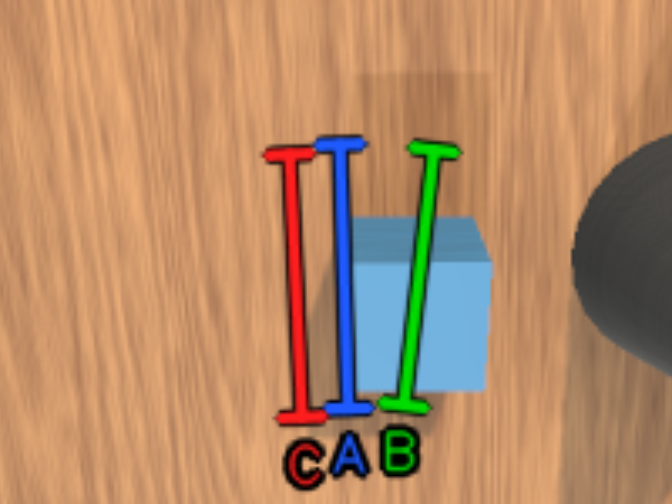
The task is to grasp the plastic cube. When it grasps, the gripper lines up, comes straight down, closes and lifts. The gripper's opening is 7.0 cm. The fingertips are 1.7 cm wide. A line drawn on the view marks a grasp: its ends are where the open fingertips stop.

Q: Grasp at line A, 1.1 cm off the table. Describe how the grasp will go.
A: It's held firmly, and lifts cleanly.
